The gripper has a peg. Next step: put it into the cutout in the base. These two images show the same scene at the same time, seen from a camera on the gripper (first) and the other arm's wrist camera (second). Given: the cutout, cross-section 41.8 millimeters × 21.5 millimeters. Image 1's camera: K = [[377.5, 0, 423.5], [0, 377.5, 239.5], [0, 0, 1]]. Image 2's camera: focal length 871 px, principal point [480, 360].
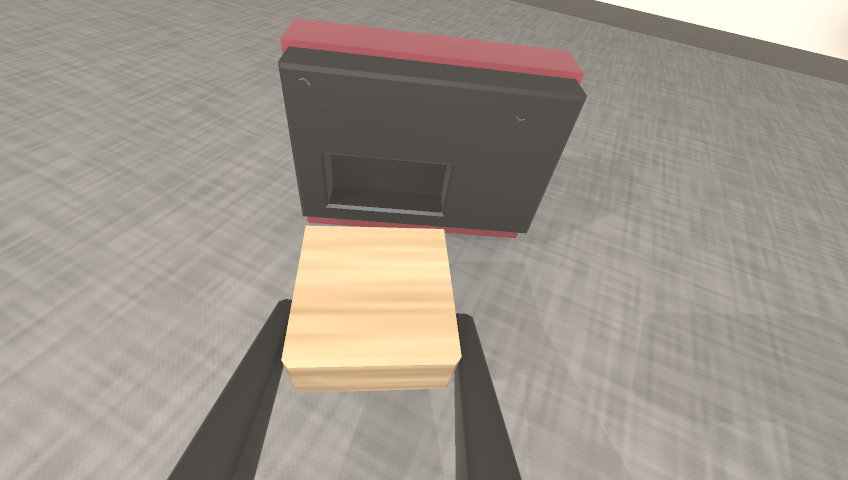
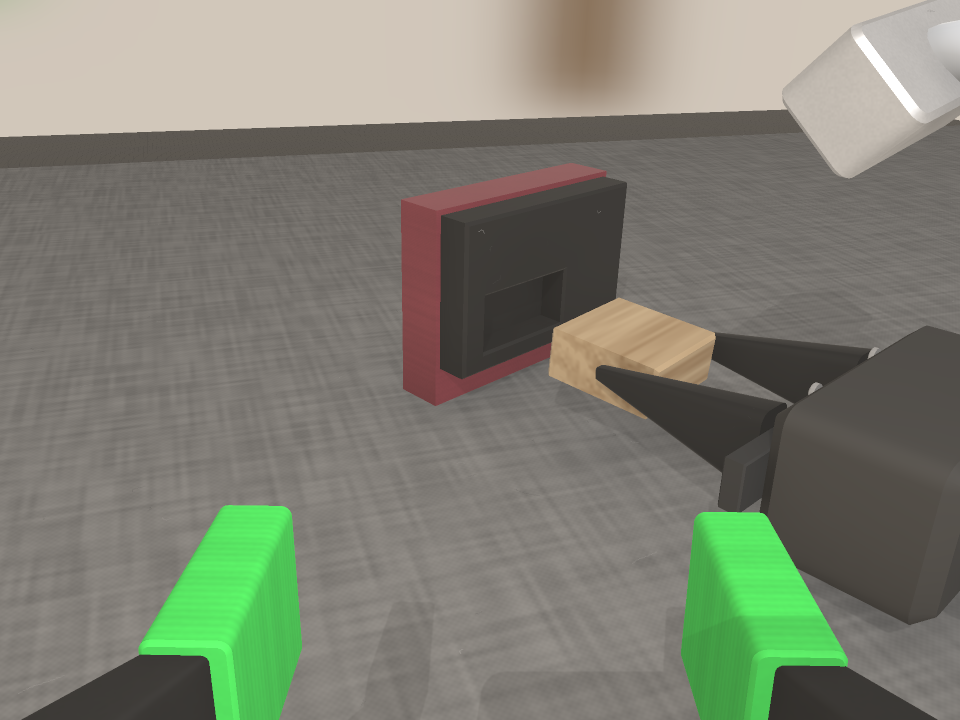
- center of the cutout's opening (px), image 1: [387, 187]
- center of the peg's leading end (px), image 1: [376, 244]
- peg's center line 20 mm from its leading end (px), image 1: [374, 303]
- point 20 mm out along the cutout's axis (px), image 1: [383, 227]
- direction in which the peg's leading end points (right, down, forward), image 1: [-0.07, -0.76, 0.64]
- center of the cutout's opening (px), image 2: [526, 310]
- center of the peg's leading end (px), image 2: [582, 334]
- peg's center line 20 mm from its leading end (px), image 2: [631, 354]
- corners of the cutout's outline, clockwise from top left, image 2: [486, 296], [565, 270], [561, 322], [485, 353]
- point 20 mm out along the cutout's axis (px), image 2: [568, 326]
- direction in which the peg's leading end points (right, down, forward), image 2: [-0.75, -0.35, 0.56]
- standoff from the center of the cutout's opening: 27 mm
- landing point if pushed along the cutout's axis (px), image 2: [523, 311]
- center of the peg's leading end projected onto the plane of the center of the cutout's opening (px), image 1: [382, 186]
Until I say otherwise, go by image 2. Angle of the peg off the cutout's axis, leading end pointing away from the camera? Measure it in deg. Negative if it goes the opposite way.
-5
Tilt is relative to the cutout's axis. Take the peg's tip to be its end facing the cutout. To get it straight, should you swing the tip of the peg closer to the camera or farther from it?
farther
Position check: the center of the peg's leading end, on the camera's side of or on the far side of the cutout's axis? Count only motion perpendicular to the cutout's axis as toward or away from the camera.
camera's side
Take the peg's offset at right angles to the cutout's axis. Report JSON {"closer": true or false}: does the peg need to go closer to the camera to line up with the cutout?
{"closer": false}
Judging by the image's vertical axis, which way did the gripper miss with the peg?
Down
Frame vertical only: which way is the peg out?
Toward the bottom
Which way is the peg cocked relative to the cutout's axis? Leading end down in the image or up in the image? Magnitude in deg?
1 degree up
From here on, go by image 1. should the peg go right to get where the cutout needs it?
yes
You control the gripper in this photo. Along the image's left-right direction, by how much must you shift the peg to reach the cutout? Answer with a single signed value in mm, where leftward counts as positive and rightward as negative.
-2 mm
